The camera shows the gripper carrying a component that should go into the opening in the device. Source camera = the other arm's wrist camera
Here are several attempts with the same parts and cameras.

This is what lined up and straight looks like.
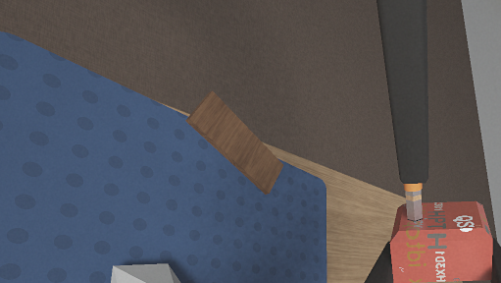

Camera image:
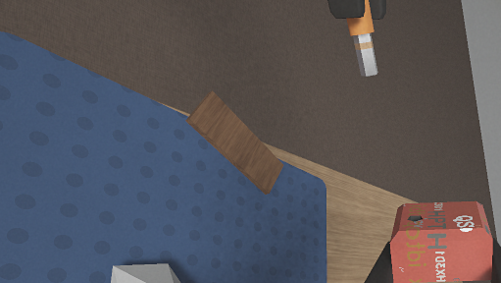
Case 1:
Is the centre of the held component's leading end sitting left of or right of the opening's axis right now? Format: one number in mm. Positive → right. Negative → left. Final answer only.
-9.3
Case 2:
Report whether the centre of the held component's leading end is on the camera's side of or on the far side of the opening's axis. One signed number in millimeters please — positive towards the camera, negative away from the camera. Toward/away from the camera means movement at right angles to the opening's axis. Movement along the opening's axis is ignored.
-1.7
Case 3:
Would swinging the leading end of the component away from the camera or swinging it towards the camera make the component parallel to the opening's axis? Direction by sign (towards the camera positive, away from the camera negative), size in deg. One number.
4
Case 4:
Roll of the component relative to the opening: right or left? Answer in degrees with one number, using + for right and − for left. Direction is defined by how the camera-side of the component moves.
-17
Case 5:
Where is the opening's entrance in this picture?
(415, 218)

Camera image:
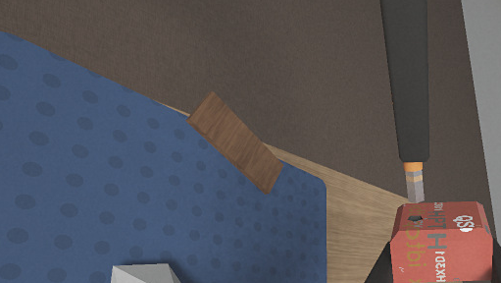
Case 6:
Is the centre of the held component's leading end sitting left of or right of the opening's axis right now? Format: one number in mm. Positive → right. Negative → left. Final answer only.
0.8
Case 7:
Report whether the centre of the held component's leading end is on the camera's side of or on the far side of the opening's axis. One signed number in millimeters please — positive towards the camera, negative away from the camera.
3.0
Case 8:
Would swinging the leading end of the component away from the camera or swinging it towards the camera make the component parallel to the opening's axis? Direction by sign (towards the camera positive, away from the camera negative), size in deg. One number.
0
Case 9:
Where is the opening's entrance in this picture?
(415, 218)

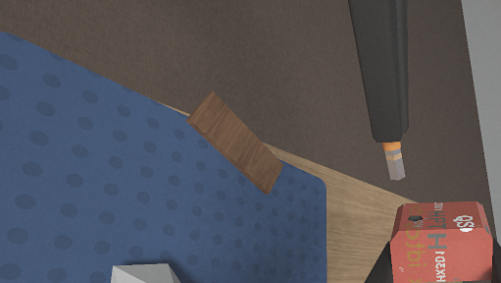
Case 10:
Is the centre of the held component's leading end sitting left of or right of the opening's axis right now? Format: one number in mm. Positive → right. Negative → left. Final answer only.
-4.3
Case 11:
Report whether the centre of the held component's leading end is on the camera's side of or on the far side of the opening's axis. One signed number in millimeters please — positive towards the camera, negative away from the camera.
-6.3
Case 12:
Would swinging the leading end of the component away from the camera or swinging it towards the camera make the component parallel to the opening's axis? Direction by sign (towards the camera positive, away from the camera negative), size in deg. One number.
4
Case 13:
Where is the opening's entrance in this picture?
(415, 218)

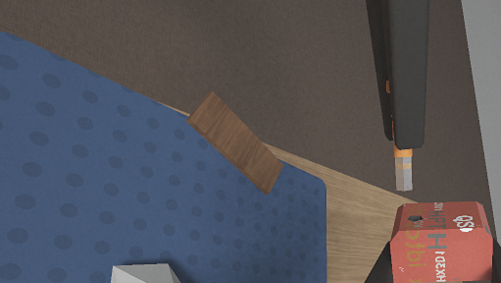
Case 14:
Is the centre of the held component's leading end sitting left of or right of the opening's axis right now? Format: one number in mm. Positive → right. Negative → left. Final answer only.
-2.6
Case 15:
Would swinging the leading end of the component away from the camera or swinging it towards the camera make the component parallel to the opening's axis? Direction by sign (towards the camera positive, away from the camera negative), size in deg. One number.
-11
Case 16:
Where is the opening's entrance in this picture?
(415, 218)
